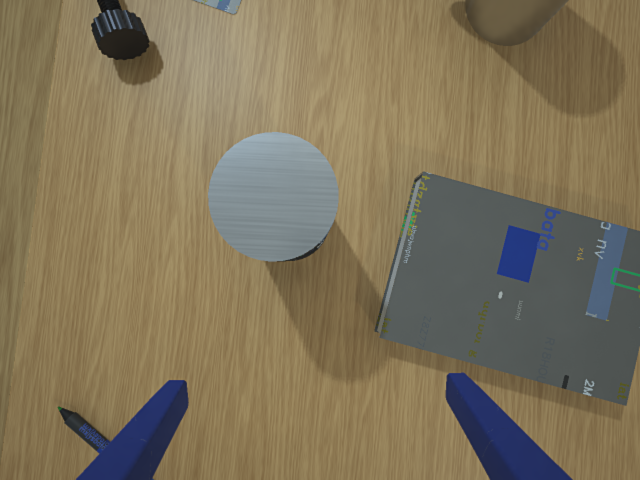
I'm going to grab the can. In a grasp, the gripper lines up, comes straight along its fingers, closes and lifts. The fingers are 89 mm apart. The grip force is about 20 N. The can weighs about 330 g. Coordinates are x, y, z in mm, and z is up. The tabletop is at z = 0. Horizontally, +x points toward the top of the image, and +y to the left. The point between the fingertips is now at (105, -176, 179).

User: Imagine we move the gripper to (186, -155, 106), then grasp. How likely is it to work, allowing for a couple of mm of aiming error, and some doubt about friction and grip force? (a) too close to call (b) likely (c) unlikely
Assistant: b

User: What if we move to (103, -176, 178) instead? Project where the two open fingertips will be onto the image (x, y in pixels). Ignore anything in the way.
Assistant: (188, 398) and (444, 391)

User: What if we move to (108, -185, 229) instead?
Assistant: (153, 462) and (570, 450)

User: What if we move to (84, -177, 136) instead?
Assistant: (222, 407) and (418, 401)

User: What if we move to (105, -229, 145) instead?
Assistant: (338, 364) and (541, 359)
